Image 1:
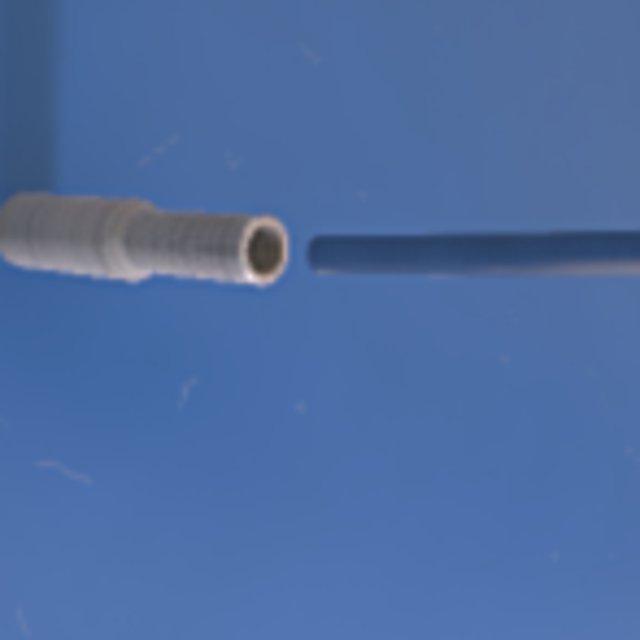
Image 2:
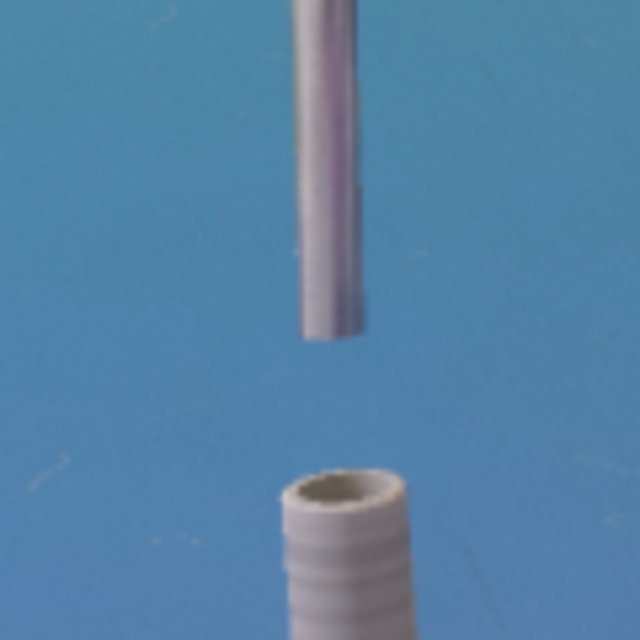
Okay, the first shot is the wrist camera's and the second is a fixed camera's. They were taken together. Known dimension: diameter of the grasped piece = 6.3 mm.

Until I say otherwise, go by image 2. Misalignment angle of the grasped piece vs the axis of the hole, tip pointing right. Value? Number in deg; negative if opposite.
-3
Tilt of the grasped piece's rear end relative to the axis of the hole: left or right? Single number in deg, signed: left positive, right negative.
-3
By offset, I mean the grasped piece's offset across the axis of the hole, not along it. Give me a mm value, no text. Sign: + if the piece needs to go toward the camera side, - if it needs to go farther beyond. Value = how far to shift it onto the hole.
2.2
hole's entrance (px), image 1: (265, 250)
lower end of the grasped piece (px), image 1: (320, 254)
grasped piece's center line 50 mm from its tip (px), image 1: (578, 254)
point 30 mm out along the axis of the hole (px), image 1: (400, 259)
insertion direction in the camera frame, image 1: [-0.67, 0.04, 0.74]
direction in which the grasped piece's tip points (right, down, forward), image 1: [-0.64, 0.09, 0.76]
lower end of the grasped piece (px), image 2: (332, 331)
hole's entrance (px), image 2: (343, 487)
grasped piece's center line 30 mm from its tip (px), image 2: (324, 23)
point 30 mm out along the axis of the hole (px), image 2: (321, 184)
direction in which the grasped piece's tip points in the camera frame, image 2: [0.01, 0.99, 0.10]
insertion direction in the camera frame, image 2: [0.05, 0.99, 0.15]
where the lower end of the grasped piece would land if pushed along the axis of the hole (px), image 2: (343, 480)
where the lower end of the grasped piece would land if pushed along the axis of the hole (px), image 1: (256, 249)
